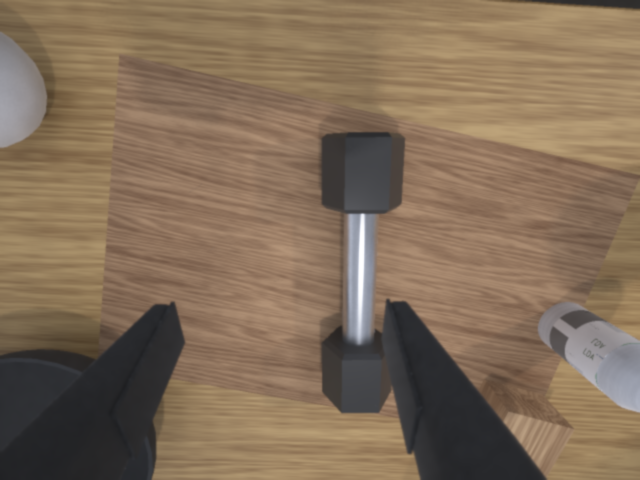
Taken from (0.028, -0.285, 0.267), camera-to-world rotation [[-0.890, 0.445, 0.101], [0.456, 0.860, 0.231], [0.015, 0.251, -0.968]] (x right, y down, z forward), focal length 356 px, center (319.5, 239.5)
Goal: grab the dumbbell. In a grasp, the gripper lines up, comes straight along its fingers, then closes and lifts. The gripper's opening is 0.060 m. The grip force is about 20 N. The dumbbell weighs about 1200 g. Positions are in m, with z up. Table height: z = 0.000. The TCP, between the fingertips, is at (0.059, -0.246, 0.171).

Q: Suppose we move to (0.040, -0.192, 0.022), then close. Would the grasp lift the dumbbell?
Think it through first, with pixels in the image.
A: Open fingertips: (316, 274) and (398, 273)
Their height above the table: 0.022 m
Way in: clear.
The fingers overlap it by 0.016 m from their tips.
Width at the pads: 0.023 m
Once gripped, the pads press on it head-on.
Weight: about 1200 g
Center of mass: (359, 276)
The pads can hold that.
Answer: Yes
